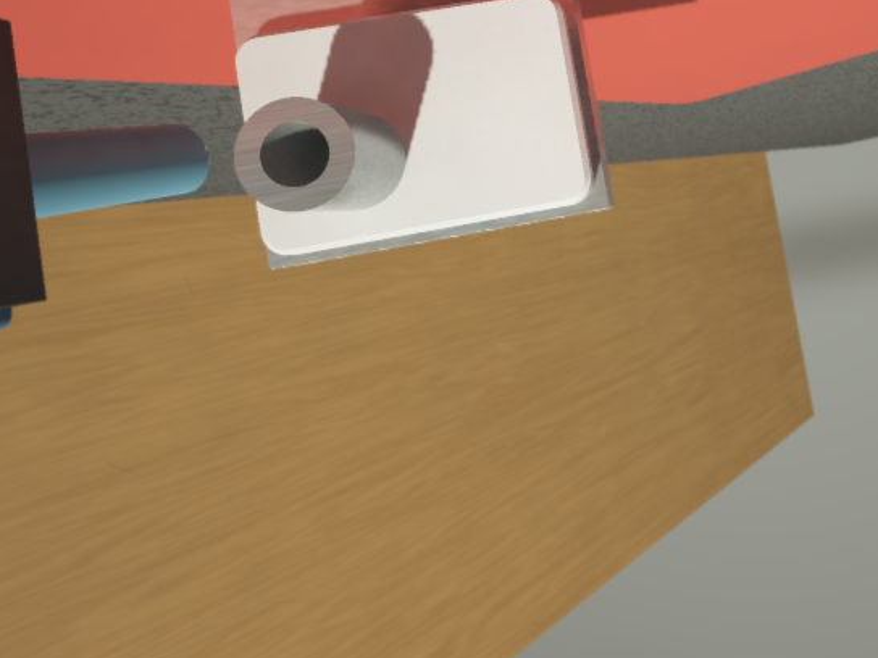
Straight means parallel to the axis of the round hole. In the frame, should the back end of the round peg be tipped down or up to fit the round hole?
up
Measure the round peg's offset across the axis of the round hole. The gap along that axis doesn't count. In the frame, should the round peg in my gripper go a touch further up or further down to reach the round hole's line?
up
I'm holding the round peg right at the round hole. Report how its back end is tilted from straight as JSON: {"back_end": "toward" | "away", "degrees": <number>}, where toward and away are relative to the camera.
{"back_end": "away", "degrees": 11}
